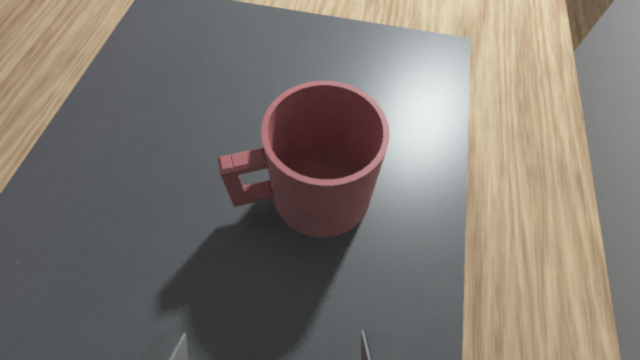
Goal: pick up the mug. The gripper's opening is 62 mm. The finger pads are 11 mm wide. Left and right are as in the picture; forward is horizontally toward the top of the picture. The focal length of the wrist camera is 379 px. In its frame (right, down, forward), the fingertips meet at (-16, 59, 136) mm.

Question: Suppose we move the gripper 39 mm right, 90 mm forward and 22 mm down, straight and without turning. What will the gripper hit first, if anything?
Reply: Nothing

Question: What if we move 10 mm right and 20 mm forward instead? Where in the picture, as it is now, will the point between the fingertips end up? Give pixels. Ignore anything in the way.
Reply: (304, 289)
